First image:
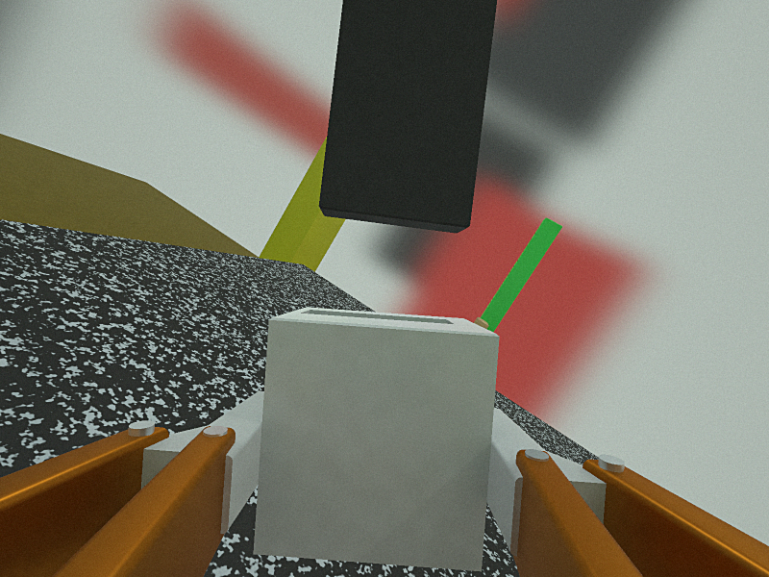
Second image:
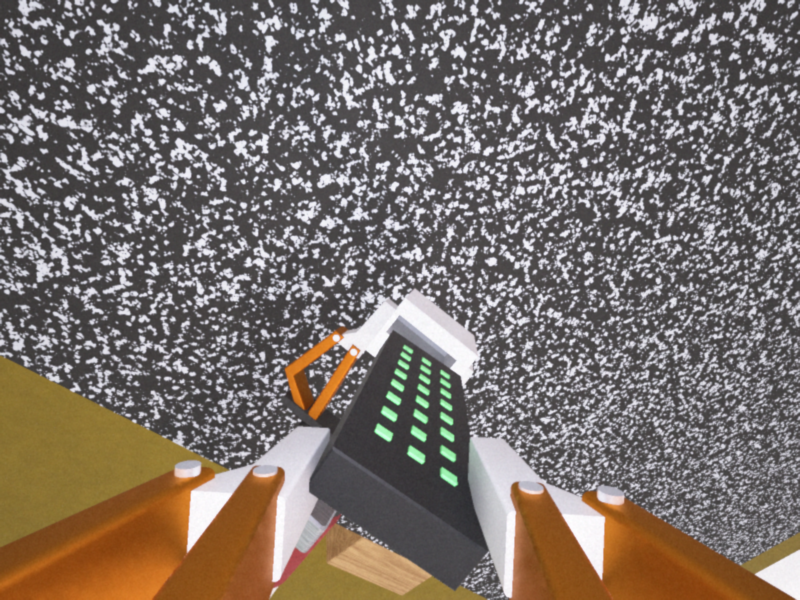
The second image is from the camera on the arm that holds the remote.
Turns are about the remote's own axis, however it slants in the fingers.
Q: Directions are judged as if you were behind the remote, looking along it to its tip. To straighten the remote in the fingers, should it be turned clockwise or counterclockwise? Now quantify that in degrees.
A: counterclockwise, 31°
